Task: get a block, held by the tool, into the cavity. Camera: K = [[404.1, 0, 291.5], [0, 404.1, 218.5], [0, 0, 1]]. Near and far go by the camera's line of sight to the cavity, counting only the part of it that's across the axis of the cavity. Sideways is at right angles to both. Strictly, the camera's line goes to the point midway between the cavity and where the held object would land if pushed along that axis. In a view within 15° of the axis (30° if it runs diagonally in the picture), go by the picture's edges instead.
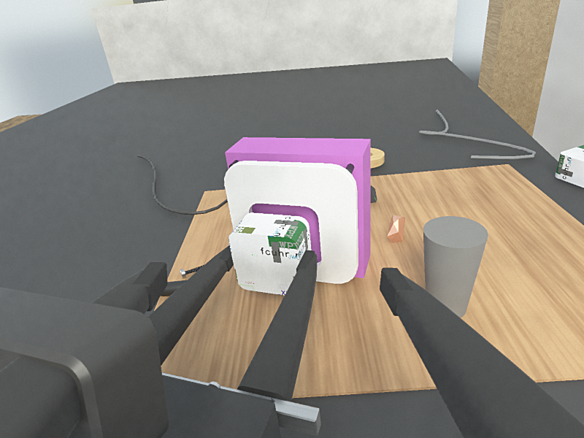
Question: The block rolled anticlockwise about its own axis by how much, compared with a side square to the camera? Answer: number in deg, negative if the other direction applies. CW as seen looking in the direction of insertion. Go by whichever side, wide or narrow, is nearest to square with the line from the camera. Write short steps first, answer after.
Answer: Across its leading end, its midline runs from (248, 240) to (311, 246)
Square to the camera, that would run from (250, 226) to (307, 261)
So it's rolled about 32° anticlockwise
=> +32
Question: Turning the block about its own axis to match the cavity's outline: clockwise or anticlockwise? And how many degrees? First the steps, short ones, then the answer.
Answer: Across its leading end, its midline runs from (248, 240) to (311, 246)
Matched to the cavity, that would run from (248, 240) to (311, 246)
So it's rolled about 0°
=> 0 deg
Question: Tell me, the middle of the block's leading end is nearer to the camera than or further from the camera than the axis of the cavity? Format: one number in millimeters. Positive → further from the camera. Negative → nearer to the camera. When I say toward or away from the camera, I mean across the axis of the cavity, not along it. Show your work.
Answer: Leading end at (278, 243), cavity at (285, 236)
Gap along the axis ≈ 13.1 mm
Pushed straight in, it lands at (284, 233)
Its miss has a component of 2.4 px nearer to the camera
Scale that way ≈ 1.11 px/mm
Offset = 2.4 / 1.11 = 2.2 mm
=> -2.2
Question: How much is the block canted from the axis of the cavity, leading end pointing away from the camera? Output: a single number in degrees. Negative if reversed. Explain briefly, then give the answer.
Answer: Leading end at (278, 243)
20 mm back along its center line: (268, 261)
If it were straight, that would be at (268, 260)
The difference has a component of 0.0 px further from the camera
At about 1.16 px/mm, that's 0.0 / 1.16 = 0.0 mm
Its back end leans asin(0.0 / 20) = 0° that way
=> 0
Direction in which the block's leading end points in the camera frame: [0.31, -0.50, 0.81]
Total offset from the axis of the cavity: 2.5 mm
